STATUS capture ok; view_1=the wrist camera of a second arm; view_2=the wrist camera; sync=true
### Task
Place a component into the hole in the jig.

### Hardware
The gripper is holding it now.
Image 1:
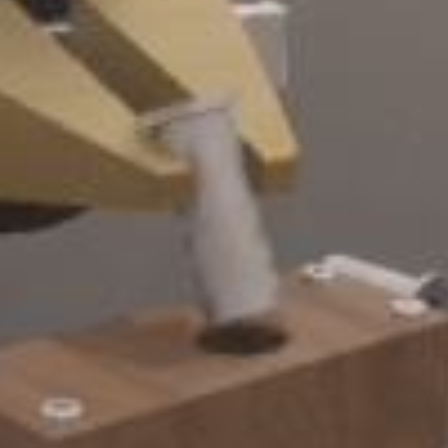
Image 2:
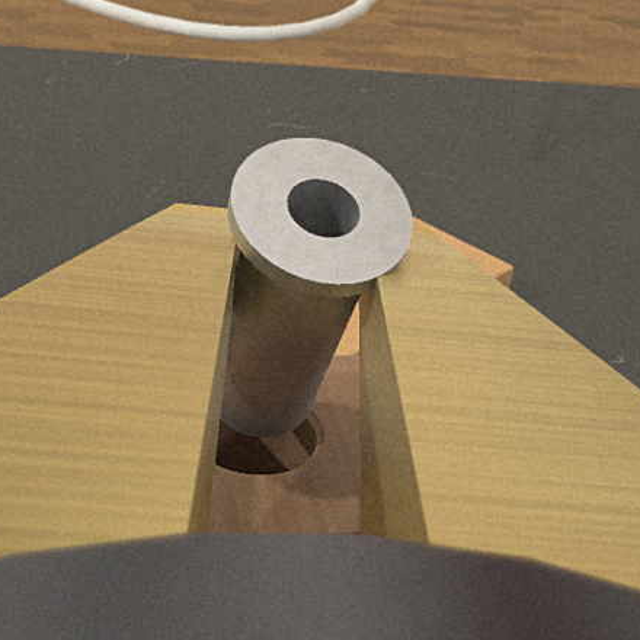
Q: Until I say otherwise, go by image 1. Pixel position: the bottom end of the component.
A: [245, 312]

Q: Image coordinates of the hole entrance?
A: [239, 336]

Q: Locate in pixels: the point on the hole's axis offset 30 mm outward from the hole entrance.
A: [244, 144]

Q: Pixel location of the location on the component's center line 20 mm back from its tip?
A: [209, 183]

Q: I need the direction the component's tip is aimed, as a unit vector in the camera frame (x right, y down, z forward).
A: [0.27, 0.94, 0.22]

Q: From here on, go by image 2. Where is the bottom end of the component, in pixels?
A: [259, 390]

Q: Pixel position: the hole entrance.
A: [256, 429]

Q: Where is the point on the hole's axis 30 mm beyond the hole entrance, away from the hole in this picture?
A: [277, 192]

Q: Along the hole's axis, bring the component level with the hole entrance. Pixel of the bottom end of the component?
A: [256, 420]

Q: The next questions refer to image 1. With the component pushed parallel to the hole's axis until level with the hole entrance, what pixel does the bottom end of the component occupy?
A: [244, 340]

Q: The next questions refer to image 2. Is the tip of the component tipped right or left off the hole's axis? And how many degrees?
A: 7° left

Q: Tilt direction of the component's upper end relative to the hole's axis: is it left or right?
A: Right

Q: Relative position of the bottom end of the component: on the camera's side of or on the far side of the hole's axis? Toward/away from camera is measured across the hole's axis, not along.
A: Far side

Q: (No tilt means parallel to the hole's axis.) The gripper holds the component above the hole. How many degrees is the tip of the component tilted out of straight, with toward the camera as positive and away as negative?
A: -22°

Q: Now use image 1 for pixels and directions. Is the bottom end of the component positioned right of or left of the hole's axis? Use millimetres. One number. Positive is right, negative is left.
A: +1
